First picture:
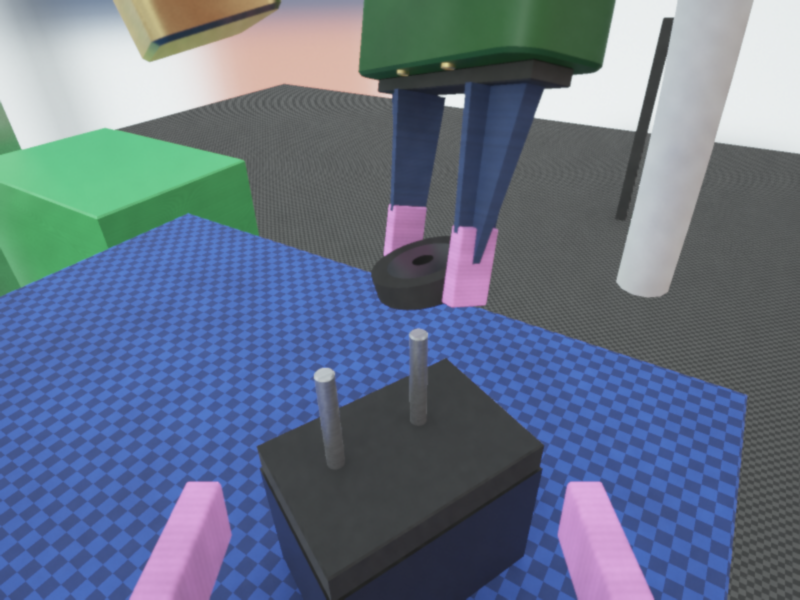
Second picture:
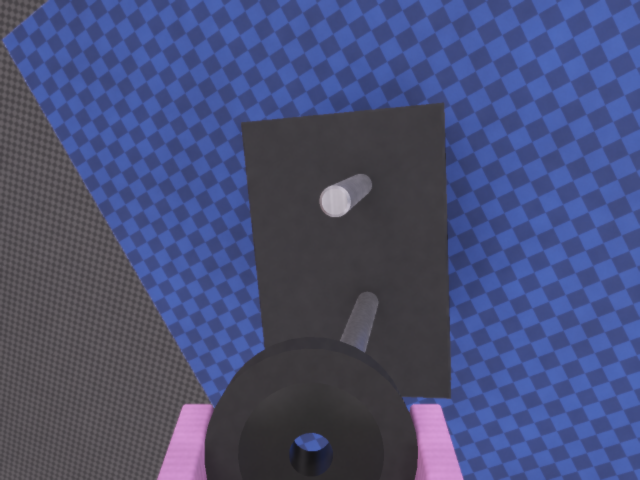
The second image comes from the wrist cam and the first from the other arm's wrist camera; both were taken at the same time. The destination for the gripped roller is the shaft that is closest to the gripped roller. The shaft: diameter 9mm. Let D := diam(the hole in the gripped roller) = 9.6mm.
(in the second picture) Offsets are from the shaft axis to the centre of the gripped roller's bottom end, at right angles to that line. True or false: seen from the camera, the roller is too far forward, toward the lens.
False
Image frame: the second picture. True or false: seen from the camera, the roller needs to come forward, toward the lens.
True
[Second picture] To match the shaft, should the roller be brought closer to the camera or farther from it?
Closer
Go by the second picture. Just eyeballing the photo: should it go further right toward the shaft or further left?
It should go further right.
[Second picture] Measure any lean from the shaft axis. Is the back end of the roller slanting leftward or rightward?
It slants rightward.
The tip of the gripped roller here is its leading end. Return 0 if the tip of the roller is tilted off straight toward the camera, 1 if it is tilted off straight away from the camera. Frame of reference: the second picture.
1
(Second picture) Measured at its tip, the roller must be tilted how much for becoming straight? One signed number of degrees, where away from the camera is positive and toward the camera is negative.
-13.3°
